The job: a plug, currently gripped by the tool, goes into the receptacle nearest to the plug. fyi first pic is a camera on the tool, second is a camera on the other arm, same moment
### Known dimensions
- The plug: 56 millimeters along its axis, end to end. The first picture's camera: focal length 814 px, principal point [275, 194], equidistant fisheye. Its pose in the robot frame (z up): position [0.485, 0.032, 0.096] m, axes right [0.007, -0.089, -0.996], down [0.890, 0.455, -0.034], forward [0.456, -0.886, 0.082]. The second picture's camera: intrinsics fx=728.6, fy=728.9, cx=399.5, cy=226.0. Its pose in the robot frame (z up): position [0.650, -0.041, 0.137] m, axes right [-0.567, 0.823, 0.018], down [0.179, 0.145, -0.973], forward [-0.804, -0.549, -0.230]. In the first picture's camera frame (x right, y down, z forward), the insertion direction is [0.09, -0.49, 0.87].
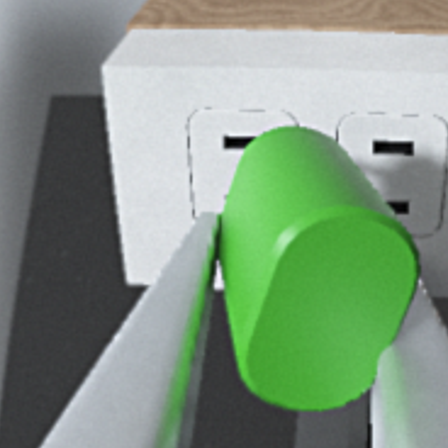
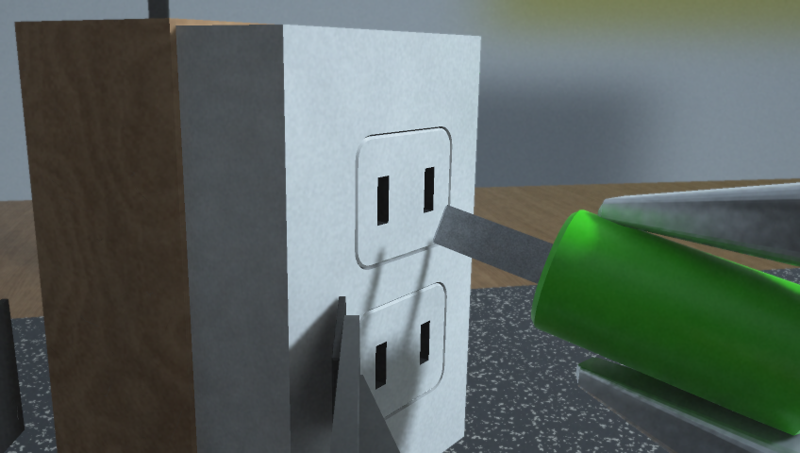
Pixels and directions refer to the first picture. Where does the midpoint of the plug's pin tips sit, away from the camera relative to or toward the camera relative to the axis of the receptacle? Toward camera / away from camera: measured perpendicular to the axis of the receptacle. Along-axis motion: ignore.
Toward

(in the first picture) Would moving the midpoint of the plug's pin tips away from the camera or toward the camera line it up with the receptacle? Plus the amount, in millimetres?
Away, 4.9 mm

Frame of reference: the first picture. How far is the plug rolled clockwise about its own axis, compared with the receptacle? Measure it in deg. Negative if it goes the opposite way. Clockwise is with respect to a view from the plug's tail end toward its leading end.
19

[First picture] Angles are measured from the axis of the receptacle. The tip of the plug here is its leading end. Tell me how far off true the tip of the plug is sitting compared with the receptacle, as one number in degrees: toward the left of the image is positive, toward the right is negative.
11°

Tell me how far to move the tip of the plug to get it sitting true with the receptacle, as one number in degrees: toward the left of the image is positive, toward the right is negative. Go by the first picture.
-11°

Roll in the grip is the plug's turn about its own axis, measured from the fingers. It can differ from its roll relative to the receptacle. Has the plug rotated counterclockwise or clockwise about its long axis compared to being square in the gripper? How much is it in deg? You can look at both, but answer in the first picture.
Clockwise, 16°

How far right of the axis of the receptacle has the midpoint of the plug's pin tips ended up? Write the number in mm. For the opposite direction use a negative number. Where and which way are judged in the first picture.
4.1

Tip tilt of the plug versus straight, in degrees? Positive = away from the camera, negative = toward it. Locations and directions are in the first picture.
+12°
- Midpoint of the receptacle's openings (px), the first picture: [244, 173]
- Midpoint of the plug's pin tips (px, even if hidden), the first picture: [267, 171]
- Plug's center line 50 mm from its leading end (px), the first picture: [321, 296]
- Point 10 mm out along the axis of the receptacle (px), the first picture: [237, 199]
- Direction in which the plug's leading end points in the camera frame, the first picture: [-0.14, -0.33, 0.93]
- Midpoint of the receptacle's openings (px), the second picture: [407, 195]
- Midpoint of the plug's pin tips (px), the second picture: [451, 227]
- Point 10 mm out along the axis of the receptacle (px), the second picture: [458, 203]
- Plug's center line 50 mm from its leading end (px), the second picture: [771, 349]
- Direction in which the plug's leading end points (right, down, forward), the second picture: [-0.86, -0.34, 0.38]
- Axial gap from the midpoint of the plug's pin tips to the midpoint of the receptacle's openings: 6.4 mm
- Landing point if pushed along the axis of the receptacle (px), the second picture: [420, 221]
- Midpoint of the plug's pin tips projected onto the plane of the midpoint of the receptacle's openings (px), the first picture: [270, 155]

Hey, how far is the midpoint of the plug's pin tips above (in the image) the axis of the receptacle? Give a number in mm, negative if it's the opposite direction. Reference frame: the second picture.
-4.0

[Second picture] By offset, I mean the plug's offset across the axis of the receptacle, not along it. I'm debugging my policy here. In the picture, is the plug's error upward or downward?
Downward

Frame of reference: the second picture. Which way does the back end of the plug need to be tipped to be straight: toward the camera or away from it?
The back end needs to be tipped toward the camera.

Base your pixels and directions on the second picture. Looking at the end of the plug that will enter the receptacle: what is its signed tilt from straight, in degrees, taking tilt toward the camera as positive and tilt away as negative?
13°

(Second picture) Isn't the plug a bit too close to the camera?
No

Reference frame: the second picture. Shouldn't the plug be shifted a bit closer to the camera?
Yes
